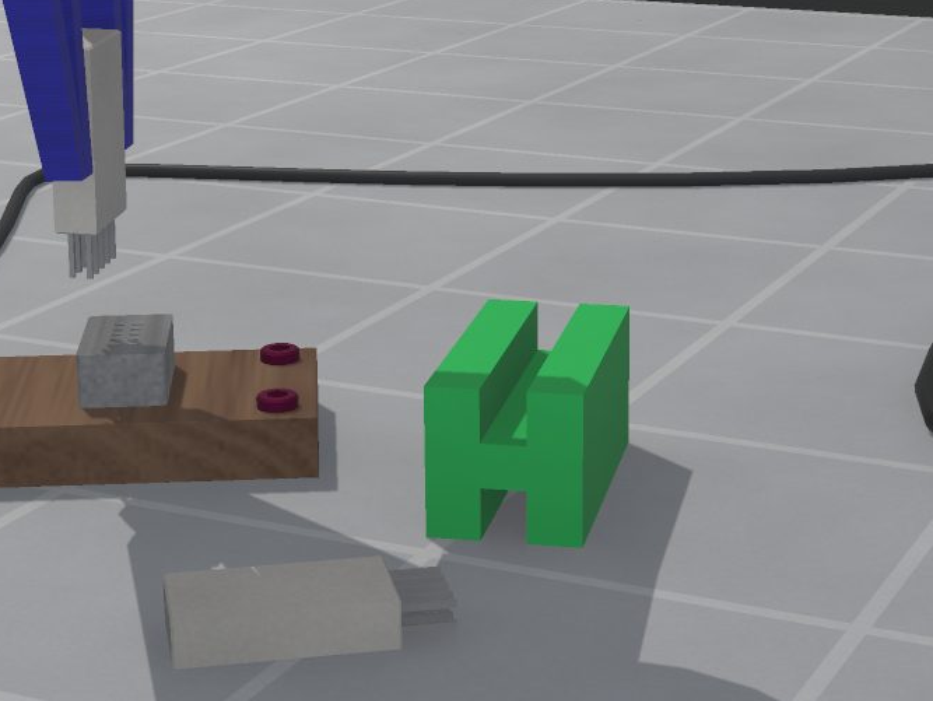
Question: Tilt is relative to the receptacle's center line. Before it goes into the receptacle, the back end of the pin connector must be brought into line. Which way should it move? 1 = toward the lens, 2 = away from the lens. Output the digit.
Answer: 2

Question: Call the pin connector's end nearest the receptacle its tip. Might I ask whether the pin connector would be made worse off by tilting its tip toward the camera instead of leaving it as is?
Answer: No

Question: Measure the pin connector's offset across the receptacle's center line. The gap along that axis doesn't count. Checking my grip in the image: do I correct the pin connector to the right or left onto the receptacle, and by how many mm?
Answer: Right, 4 mm

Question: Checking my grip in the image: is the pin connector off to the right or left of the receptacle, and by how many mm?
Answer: Left, 4 mm

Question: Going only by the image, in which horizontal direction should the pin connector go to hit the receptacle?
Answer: Rightward
